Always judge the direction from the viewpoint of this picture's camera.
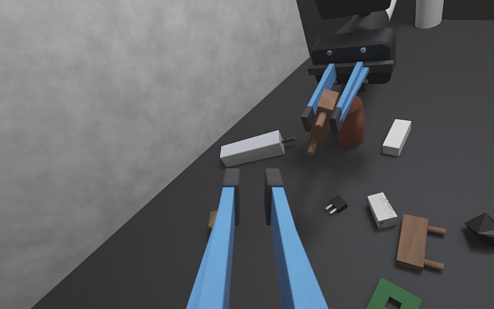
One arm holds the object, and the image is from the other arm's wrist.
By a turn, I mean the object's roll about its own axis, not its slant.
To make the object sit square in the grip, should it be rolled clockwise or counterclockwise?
Counterclockwise
